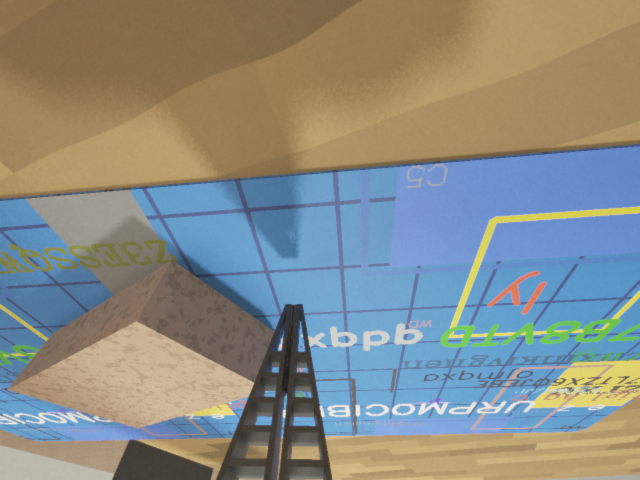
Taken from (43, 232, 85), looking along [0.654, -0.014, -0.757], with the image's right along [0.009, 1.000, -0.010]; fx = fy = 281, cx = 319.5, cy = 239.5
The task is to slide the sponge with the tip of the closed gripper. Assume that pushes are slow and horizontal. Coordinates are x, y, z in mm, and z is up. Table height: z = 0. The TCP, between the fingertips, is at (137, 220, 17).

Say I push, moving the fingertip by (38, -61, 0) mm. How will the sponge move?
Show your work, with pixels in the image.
The push goes from (294, 307) to (176, 353).
In the image, it goes mostly left.
The center of mass is at (151, 359). Projected to the push's height, it's at (149, 363).
The push's line passes through the center of mass.
Pushing left, through the center of mass, slides it with almost no turn.
Answer: It slides along with almost no turn.
